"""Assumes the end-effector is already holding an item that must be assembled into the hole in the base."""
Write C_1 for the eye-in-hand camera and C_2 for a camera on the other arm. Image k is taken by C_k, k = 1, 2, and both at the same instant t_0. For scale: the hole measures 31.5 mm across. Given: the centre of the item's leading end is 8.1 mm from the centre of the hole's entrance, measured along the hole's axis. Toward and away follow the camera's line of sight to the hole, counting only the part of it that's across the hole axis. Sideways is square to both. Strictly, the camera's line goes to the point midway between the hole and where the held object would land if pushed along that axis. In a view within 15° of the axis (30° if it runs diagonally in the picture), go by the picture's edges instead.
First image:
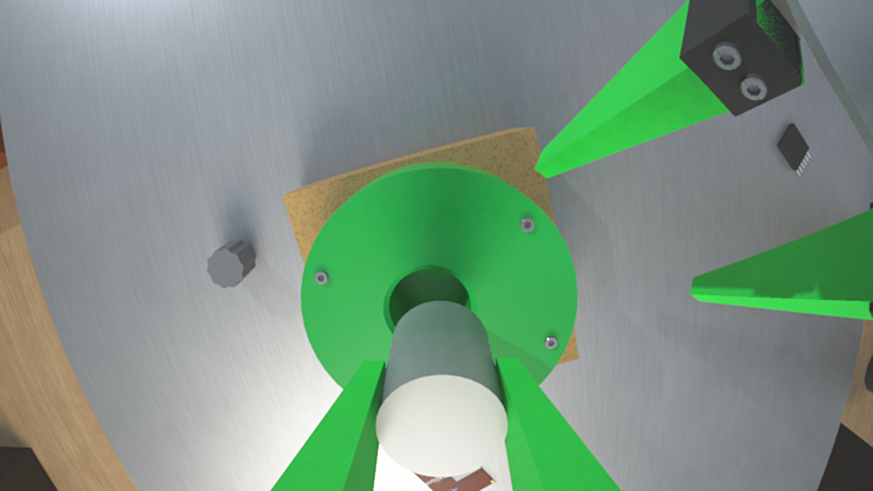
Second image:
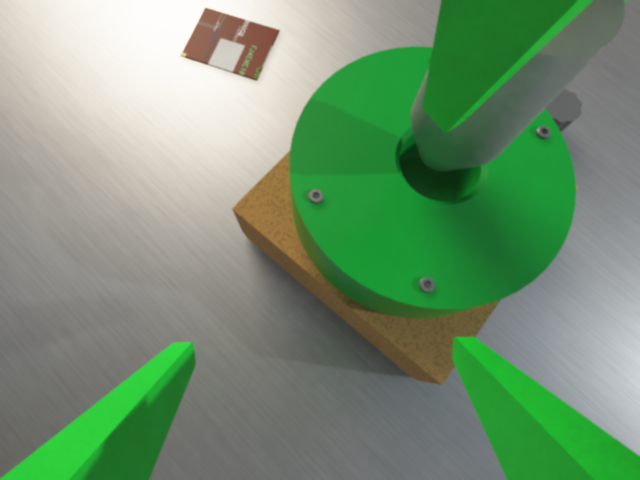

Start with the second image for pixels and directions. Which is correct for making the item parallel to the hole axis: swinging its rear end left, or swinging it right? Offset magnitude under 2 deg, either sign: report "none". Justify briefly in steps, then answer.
Tip at (440, 151)
10 mm back along its center line: (450, 136)
If it were straight, that would be at (450, 136)
The difference has a component of 0.0 px right
At about 3.06 px/mm, that's 0.0 / 3.06 = 0.0 mm
Its rear end leans asin(0.0 / 10) = 0° that way
So: none
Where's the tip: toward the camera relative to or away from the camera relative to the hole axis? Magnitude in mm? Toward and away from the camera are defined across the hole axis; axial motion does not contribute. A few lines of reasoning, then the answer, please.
The second image: tip at (440, 151), hole at (442, 160)
The first image: tip at (439, 321), hole at (429, 309)
Let g be the gap along the axis, d the offset away from the second image's camera, and s the offset to the right in the second image
s ≈ -2.4 mm
In the second image it looks 2.0 mm out along the axis: 0.56 g + 0.83 d + 0.01 s = 2.0
In the first image it looks 3.6 mm across the axis (right is positive): -0.93 d - 0.36 s = 3.6
Solving: g = 8.0 mm, d = -2.9 mm
So: 2.9 mm toward
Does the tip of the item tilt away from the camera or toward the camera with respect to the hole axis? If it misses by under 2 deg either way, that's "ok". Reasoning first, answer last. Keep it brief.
Tip at (440, 151)
10 mm back along its center line: (450, 136)
If it were straight, that would be at (450, 136)
The difference has a component of 0.0 px away from the camera
At about 2.6 px/mm, that's 0.0 / 2.6 = 0.0 mm
Its rear end leans asin(0.0 / 10) = 0° that way
So: ok
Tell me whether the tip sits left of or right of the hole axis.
left
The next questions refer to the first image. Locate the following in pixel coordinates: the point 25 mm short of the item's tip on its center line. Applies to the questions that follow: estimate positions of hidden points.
(440, 354)
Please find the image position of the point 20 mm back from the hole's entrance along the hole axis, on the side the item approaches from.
(429, 332)
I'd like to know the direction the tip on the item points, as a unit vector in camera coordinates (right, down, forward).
[0.00, -0.26, 0.97]
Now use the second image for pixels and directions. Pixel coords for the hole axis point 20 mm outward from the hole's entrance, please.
(463, 131)
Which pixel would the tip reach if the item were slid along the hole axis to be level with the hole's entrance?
(432, 162)
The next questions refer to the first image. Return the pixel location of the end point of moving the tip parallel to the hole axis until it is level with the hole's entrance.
(439, 313)
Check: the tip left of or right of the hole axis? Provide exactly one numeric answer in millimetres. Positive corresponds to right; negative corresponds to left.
3.6
